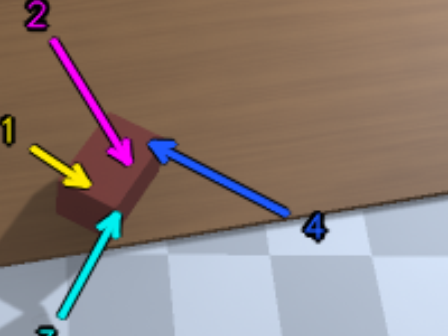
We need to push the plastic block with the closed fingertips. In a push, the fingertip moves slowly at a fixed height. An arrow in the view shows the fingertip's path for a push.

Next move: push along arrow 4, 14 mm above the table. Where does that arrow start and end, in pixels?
From (285, 213) to (152, 144)

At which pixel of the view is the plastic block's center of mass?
(109, 175)

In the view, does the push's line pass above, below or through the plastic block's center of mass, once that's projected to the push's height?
Above it

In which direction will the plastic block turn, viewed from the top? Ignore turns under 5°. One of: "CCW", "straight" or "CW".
CCW
